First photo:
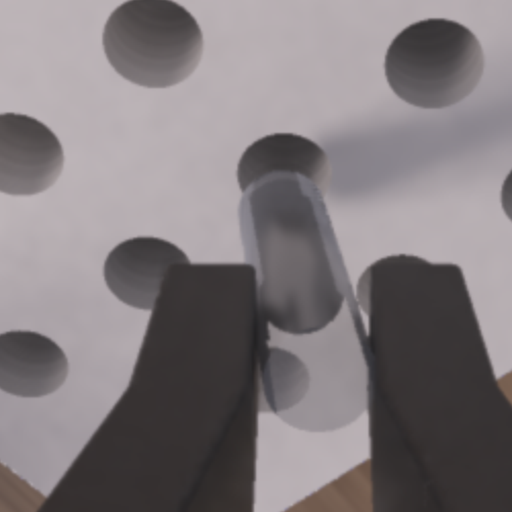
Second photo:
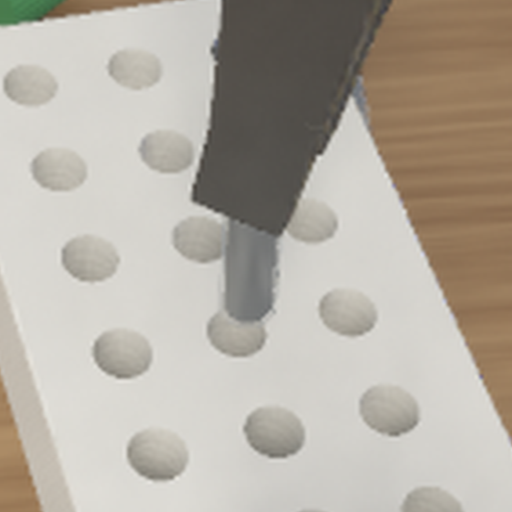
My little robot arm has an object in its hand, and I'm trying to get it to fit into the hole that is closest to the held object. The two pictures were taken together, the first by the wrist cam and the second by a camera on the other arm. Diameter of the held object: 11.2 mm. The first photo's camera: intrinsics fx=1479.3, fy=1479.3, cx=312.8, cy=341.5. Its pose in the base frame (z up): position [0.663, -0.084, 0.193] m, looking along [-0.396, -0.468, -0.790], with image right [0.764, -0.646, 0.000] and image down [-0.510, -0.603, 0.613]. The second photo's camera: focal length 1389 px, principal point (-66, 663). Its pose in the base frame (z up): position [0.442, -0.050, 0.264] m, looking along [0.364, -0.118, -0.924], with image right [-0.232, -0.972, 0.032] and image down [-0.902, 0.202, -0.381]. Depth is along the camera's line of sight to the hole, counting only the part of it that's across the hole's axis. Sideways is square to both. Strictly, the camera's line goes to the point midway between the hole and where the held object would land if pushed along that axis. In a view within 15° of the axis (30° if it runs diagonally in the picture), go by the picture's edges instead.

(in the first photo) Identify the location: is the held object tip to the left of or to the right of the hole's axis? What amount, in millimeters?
0 mm
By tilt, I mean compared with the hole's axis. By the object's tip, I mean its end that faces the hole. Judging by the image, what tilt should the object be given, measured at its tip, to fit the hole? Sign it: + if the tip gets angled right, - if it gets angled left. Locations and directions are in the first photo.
5°
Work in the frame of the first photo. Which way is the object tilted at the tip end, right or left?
Left
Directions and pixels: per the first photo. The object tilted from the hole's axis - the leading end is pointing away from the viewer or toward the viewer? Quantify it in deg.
14 degrees away
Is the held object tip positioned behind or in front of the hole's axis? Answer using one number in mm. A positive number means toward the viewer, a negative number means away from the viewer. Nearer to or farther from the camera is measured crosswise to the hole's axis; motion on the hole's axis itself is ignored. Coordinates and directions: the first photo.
-1
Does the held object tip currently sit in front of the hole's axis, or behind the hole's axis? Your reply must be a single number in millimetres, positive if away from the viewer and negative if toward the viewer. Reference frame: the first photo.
1
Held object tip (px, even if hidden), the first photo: (281, 210)
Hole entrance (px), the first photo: (284, 174)
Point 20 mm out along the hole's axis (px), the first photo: (281, 261)
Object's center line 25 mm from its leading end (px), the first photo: (298, 282)
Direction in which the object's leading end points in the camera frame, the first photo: [-0.09, -0.40, 0.91]
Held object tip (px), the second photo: (247, 310)
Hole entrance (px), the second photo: (236, 332)
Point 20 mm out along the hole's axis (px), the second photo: (260, 270)
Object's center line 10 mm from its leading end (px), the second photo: (249, 272)
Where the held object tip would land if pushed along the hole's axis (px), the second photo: (238, 334)
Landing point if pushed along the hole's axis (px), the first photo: (282, 177)
